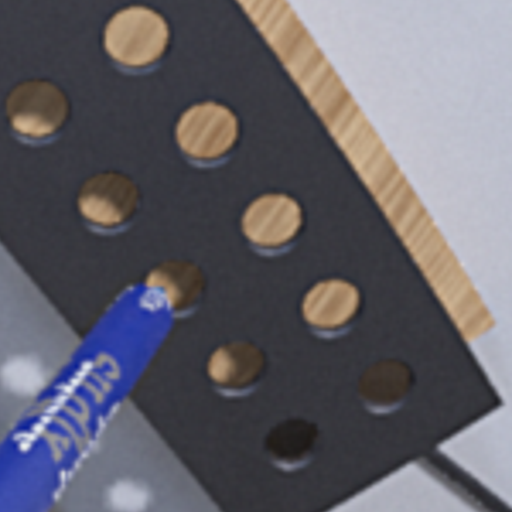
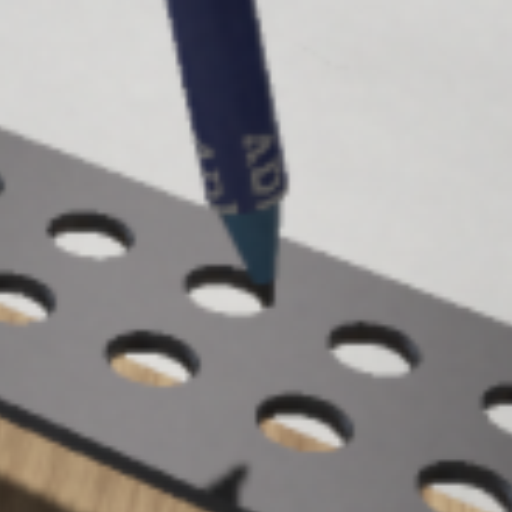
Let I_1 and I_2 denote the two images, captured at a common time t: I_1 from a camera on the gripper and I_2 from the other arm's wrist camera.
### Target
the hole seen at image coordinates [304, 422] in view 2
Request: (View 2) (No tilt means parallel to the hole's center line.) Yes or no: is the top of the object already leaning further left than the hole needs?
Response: yes
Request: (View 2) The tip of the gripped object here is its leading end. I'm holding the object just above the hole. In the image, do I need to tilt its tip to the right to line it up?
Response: No
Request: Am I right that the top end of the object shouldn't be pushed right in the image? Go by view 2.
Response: No
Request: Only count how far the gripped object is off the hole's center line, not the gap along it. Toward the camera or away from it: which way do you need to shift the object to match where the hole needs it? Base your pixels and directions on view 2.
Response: Toward
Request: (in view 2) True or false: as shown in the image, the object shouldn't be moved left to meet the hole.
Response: True
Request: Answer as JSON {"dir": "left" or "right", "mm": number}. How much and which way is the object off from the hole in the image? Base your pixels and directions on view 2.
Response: {"dir": "left", "mm": 7}
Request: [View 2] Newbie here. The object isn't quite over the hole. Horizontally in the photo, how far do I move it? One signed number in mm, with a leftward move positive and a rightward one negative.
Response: -7 mm
